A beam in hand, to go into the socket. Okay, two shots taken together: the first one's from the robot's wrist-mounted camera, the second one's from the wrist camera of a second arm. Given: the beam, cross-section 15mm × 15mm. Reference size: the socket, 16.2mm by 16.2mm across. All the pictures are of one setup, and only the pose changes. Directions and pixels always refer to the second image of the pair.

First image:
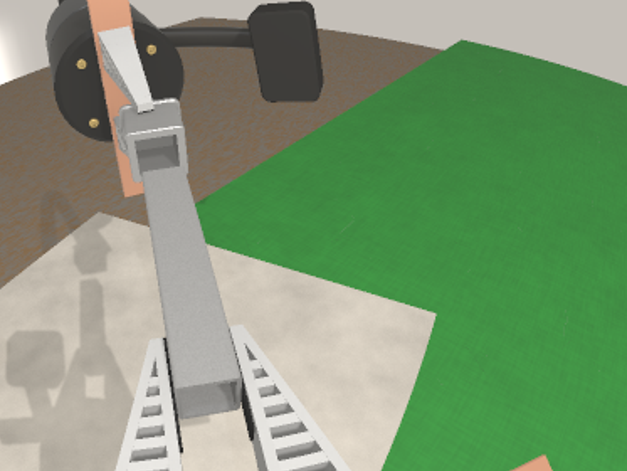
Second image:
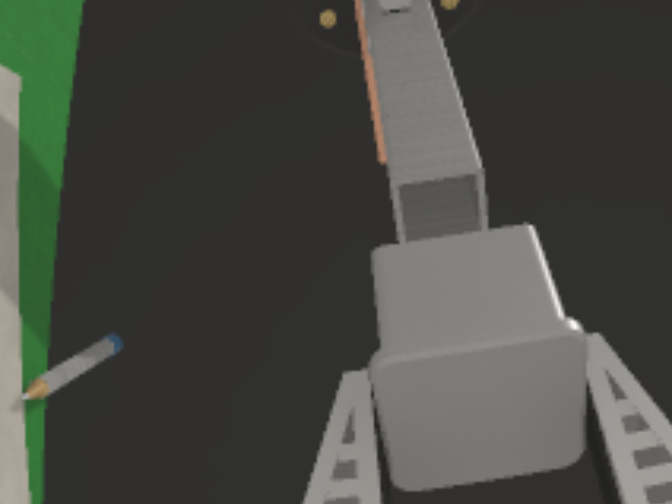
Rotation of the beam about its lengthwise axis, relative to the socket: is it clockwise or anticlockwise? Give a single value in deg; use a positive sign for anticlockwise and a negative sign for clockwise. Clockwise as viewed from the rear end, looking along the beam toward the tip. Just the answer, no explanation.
0

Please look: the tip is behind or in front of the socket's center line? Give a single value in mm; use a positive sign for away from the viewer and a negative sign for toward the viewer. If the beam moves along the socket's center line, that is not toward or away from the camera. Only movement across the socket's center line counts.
0

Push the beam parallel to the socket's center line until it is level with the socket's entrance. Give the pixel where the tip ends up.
(459, 296)

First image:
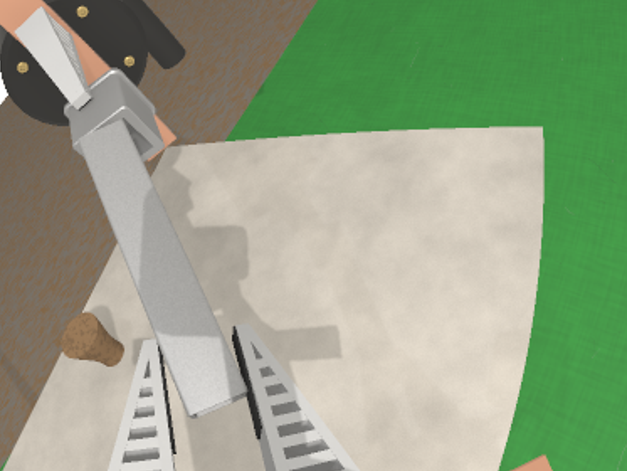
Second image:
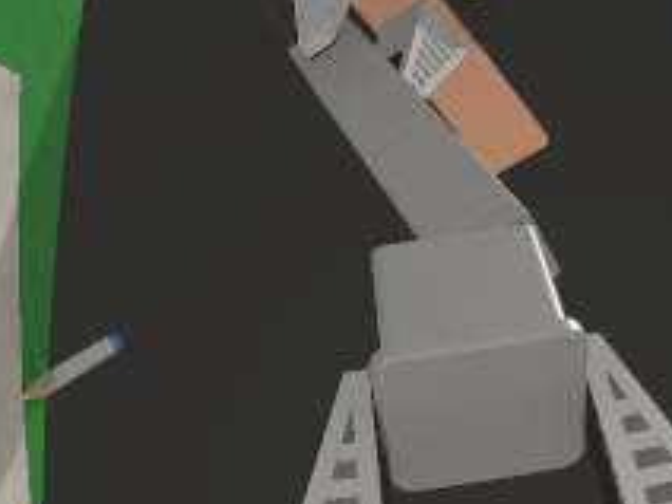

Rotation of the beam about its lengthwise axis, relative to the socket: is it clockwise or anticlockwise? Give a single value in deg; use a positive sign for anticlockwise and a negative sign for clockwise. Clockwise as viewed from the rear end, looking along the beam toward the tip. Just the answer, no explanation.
-21

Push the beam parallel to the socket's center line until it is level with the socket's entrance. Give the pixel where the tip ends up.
(509, 291)

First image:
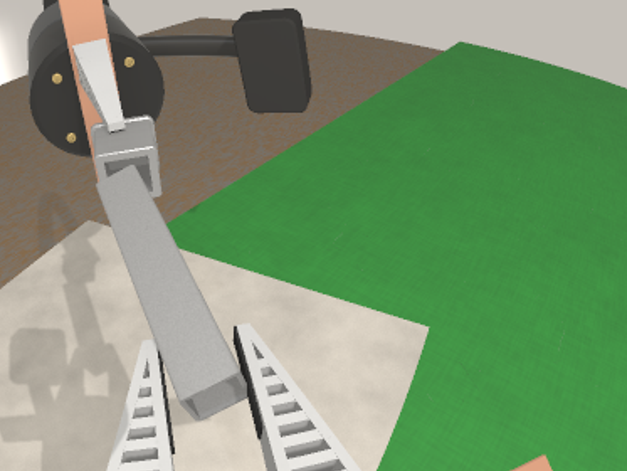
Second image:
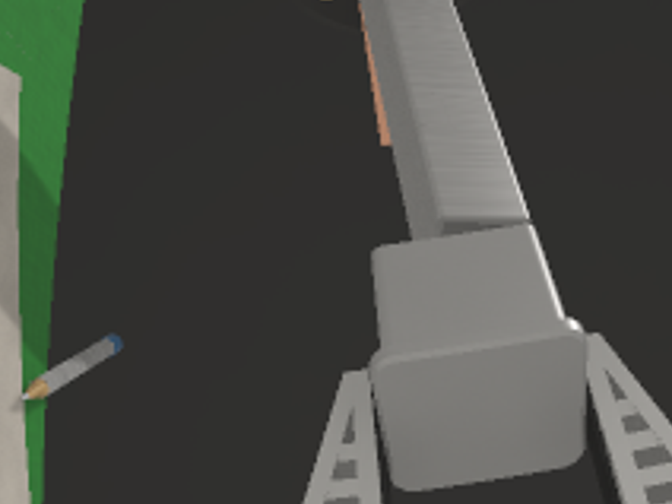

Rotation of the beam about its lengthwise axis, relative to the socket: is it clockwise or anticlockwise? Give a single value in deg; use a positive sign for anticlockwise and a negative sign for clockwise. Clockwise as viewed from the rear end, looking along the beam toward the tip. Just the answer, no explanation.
16

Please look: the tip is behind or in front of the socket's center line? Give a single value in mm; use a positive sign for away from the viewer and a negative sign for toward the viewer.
3

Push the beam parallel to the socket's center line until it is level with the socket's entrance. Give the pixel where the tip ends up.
(488, 304)

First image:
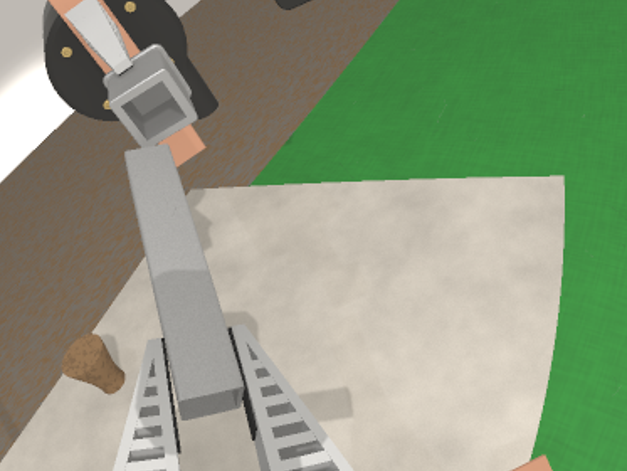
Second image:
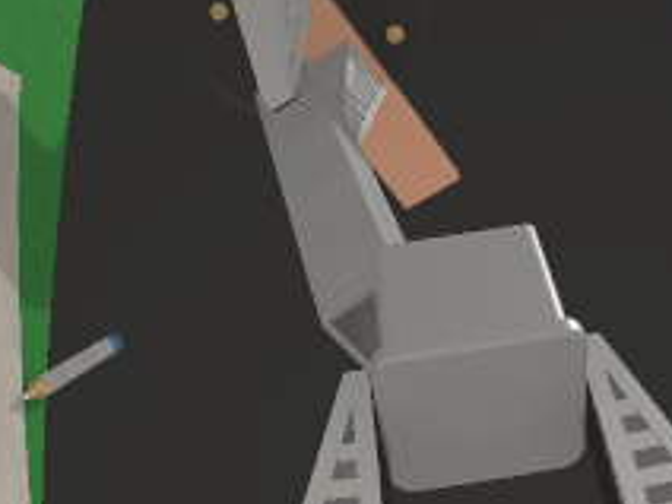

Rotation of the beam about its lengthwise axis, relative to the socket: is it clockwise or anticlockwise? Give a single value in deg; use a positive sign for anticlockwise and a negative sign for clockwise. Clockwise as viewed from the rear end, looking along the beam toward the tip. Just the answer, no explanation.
-25

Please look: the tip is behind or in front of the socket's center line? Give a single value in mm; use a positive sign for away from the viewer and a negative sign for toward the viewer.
10

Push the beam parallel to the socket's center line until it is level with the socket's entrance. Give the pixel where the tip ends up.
(388, 361)
